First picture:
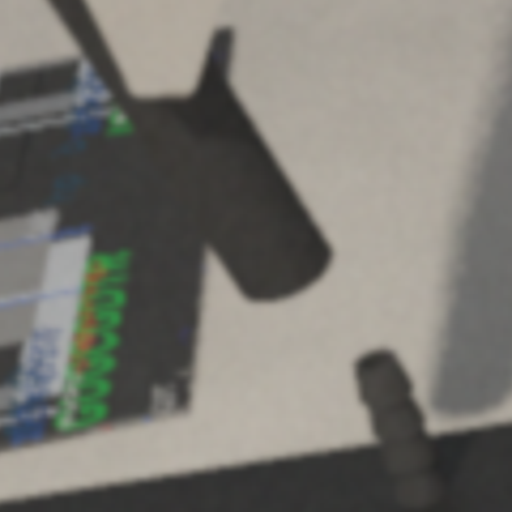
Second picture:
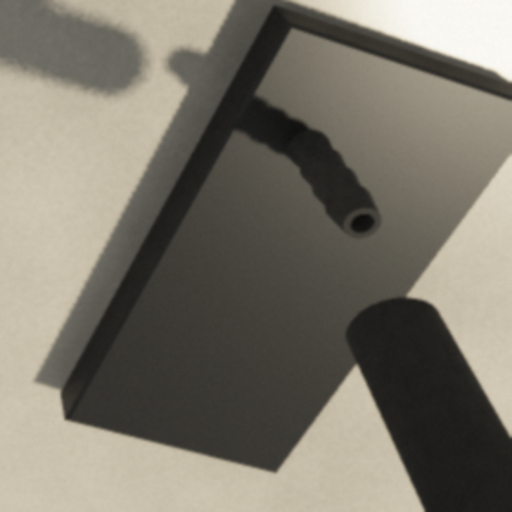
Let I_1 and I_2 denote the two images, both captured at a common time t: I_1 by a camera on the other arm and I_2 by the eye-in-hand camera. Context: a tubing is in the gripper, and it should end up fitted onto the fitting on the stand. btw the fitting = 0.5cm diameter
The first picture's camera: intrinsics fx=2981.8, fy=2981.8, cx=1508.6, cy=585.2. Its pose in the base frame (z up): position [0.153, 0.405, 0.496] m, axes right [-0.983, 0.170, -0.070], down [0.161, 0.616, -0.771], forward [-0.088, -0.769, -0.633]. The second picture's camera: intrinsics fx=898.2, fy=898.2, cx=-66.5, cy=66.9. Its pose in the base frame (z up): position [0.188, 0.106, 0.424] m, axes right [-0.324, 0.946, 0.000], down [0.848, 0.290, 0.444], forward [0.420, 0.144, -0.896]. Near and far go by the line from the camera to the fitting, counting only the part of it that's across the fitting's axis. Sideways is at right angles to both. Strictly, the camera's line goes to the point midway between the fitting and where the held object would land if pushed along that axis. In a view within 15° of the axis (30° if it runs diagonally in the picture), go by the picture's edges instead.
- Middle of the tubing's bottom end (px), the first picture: (288, 273)
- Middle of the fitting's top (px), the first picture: (374, 360)
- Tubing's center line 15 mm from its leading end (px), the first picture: (201, 137)
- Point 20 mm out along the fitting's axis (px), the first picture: (303, 171)
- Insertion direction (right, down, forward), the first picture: [0.07, 0.77, 0.63]
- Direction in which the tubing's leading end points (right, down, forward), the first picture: [0.21, 0.70, 0.69]
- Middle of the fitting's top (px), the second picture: (362, 223)
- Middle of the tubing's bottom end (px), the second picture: (391, 325)
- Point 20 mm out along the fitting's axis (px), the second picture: (463, 365)
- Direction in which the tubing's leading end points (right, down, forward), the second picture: [-0.01, -0.59, 0.81]
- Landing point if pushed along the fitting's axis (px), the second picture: (345, 255)
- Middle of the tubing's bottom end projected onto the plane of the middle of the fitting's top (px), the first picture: (326, 371)

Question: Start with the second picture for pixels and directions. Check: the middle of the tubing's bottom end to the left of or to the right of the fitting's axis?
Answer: Left

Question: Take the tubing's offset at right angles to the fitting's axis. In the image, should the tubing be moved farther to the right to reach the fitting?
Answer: Yes

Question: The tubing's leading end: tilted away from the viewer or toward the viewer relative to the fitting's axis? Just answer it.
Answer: Toward

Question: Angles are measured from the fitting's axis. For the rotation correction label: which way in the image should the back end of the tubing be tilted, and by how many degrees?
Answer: Right, 5°

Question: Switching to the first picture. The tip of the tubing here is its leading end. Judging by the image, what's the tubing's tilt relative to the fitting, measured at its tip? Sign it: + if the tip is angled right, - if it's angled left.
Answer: 10°

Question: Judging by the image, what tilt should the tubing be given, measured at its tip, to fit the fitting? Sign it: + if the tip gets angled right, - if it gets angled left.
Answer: -10°
